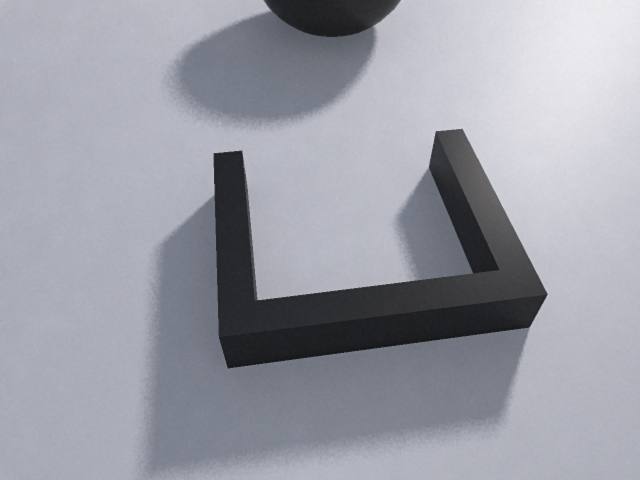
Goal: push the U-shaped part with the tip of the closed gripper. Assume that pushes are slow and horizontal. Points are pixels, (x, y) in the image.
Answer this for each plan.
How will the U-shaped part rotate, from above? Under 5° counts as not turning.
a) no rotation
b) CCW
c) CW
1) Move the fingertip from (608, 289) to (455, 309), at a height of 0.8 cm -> c
